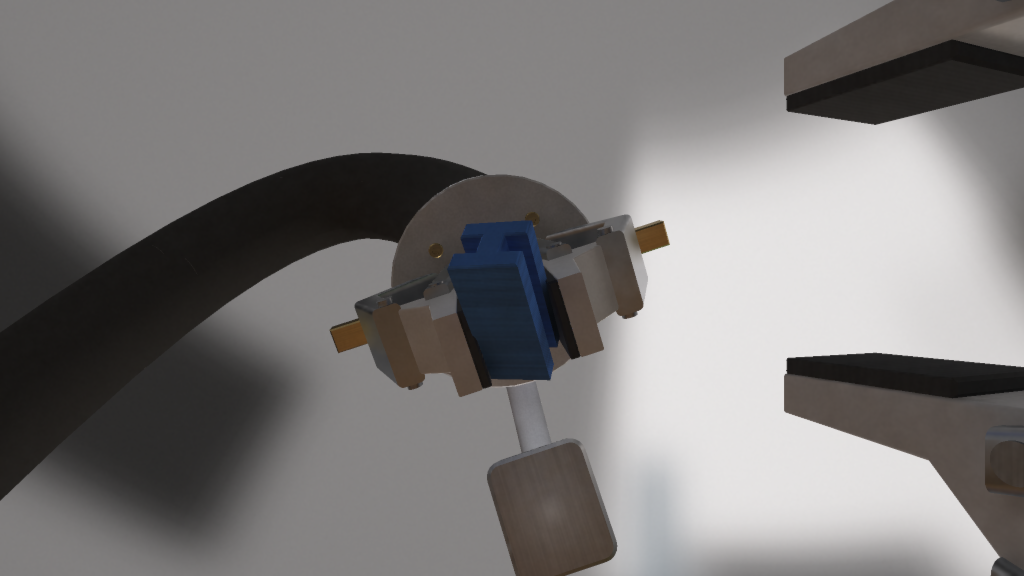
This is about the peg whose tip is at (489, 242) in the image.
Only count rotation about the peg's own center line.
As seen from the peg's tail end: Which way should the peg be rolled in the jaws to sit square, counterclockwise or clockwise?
clockwise

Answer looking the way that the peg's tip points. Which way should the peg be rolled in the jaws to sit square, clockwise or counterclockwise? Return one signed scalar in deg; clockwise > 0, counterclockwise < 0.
25

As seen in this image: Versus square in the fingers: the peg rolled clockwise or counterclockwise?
clockwise

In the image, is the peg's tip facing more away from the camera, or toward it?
toward

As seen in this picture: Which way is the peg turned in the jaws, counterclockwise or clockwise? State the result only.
clockwise
